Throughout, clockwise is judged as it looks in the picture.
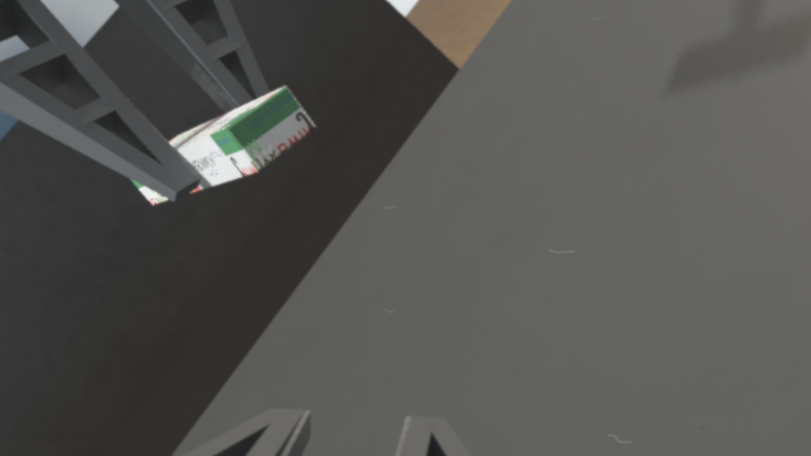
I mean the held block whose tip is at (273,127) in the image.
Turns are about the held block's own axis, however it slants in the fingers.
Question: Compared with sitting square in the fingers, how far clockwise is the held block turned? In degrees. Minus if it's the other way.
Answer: -5
